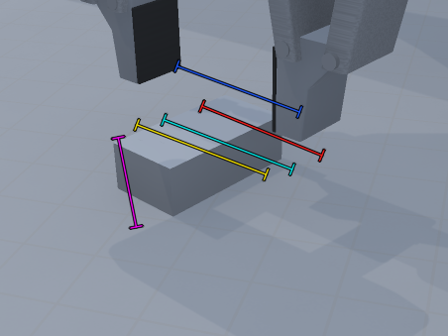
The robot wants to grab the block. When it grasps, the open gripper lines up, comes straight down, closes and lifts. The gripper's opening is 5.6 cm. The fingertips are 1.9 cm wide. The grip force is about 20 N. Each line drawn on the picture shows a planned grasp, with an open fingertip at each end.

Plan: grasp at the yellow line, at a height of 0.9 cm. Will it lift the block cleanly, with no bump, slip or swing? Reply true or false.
true
